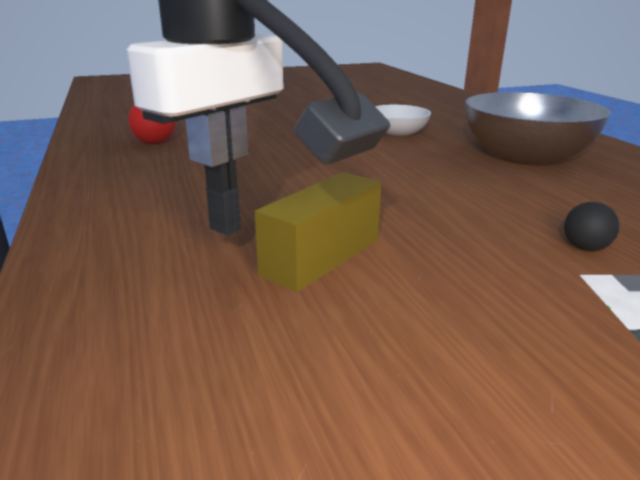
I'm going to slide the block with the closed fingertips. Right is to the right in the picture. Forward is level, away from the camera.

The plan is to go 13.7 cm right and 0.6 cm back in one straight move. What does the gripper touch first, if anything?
The block
